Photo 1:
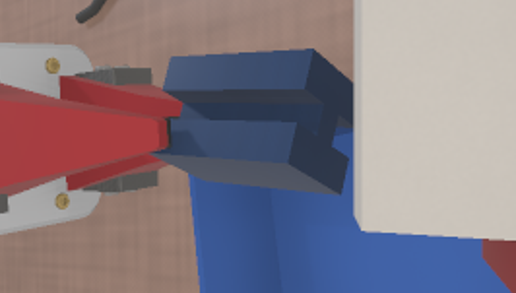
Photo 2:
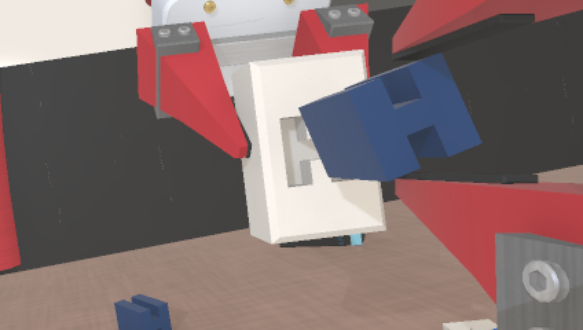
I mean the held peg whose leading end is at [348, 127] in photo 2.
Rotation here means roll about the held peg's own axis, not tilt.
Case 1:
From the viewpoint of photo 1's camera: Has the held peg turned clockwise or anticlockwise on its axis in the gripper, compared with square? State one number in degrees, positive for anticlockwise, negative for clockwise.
-22
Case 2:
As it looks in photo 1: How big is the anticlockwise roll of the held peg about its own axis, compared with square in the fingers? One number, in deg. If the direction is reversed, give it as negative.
-22
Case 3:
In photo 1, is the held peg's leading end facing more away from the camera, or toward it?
toward
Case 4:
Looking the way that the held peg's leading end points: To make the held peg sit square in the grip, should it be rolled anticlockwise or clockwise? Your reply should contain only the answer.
clockwise
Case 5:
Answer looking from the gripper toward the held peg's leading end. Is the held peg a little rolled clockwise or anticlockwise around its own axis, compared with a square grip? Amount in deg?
anticlockwise, 22°
